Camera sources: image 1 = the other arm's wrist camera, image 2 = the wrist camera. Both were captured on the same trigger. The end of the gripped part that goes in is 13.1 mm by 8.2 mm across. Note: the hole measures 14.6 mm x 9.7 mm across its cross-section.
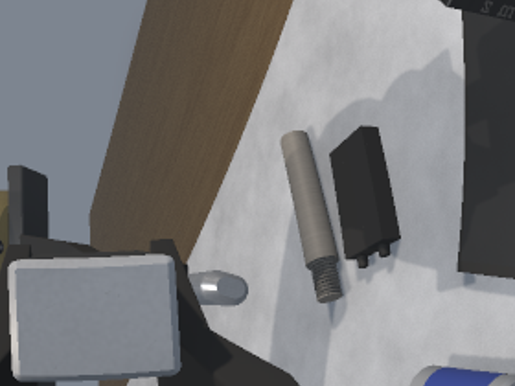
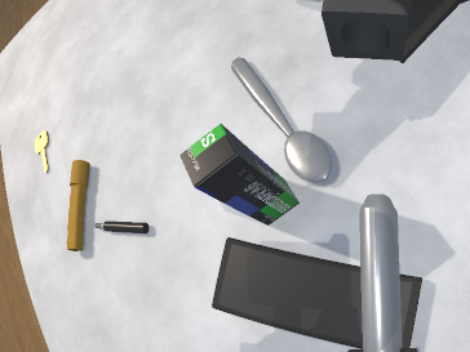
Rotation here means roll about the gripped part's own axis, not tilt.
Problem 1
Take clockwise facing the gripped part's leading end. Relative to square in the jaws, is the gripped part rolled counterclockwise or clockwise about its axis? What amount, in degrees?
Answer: 22.3° clockwise
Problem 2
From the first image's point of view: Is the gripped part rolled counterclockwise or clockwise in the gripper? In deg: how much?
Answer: 22.3° clockwise
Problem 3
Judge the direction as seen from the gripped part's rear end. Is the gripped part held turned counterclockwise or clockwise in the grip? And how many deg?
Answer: 22.3° counterclockwise
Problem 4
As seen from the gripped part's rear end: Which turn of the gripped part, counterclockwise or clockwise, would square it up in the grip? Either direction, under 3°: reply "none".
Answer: Clockwise
